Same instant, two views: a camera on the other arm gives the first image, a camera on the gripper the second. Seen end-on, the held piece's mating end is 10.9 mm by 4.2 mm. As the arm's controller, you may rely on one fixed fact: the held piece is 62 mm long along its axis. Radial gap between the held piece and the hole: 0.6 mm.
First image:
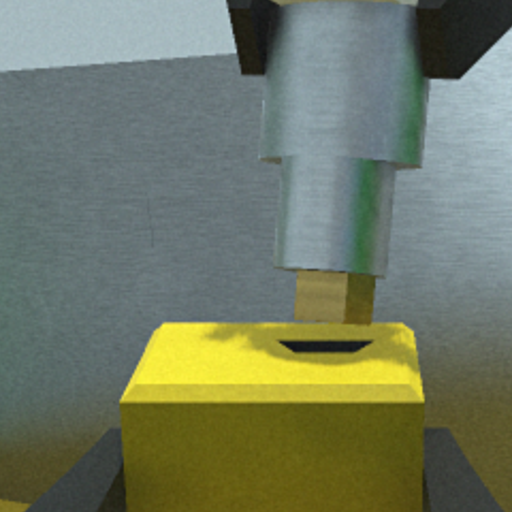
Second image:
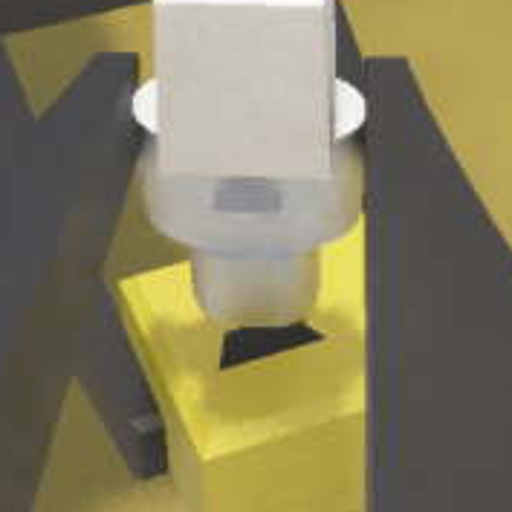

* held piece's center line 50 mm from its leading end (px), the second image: (245, 27)
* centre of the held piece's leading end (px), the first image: (325, 322)

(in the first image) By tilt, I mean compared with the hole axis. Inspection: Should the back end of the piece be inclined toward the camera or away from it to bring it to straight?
The back end should be inclined 16° toward the camera.

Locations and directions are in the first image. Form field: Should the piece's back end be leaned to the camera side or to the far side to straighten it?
The back end should be leaned 16° to the camera side.

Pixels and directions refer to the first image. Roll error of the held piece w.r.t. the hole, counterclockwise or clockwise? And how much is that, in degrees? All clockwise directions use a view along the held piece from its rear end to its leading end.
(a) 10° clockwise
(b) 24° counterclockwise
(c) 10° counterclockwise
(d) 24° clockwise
d

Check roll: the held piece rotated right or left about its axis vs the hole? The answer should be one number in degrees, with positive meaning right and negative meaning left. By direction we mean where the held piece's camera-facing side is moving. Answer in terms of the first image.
-24
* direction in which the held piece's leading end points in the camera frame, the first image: [-0.09, 0.99, 0.10]
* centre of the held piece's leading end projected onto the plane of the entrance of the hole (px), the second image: (259, 328)
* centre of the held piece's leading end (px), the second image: (257, 305)
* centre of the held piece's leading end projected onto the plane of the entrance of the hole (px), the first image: (325, 350)
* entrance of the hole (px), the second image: (264, 338)

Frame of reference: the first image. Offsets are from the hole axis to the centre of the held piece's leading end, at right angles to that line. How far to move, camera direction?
1.7 mm away from the camera.

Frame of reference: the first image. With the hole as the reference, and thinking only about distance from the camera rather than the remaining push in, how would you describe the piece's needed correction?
Further from the camera
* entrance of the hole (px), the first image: (325, 346)
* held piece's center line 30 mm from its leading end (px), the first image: (345, 78)

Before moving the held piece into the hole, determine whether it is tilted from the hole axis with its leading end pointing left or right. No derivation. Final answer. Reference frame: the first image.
left

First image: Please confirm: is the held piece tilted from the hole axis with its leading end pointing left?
yes
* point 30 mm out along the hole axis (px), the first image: (323, 105)

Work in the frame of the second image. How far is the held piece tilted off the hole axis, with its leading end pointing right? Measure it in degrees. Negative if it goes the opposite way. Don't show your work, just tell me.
0

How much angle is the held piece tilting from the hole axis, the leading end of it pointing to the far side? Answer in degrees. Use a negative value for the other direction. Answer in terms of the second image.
17

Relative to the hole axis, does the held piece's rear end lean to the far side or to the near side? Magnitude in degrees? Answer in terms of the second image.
near side, 17°
